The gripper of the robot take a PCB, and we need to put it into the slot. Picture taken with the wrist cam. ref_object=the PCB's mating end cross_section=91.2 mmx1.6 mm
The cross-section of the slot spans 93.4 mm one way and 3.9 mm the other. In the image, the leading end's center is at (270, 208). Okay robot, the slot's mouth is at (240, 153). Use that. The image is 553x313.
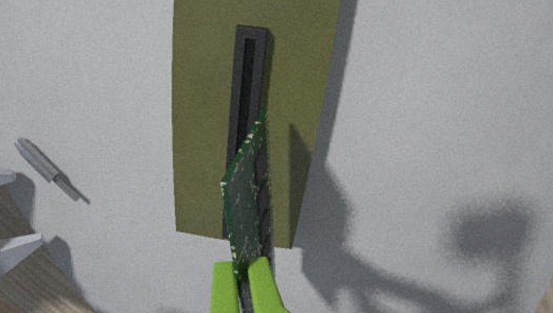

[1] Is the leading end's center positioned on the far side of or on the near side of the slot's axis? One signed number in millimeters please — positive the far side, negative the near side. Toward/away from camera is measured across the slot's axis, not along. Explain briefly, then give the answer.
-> Leading end at (270, 208), slot at (240, 153)
Gap along the axis ≈ 7.3 mm
Pushed straight in, it lands at (272, 197)
Its miss has a component of 37.6 px to the far side
Scale that way ≈ 1.94 px/mm
Offset = 37.6 / 1.94 = 19.4 mm
Answer: 19.4

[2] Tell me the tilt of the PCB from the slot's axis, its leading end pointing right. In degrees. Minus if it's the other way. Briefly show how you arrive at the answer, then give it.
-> Leading end at (270, 208)
30 mm back along its center line: (249, 264)
If it were straight, that would be at (264, 264)
The difference has a component of 14.5 px left
At about 2.9 px/mm, that's 14.5 / 2.9 = 5.0 mm
Its back end leans asin(5.0 / 30) = 10° that way, so its leading end points right
Answer: 10

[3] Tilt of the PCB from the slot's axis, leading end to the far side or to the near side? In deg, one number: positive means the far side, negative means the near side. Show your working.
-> Leading end at (270, 208)
30 mm back along its center line: (249, 264)
If it were straight, that would be at (264, 264)
The difference has a component of 2.6 px to the far side
At about 1.78 px/mm, that's 2.6 / 1.78 = 1.5 mm
Its back end leans asin(1.5 / 30) = 3° that way, so its leading end points to the near side
Answer: -3

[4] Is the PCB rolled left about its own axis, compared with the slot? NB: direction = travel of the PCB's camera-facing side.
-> Yes

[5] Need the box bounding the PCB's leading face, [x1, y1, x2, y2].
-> [263, 114, 275, 273]

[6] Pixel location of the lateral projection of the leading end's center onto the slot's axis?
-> (237, 164)

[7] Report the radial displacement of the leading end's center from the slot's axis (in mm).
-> 25.1
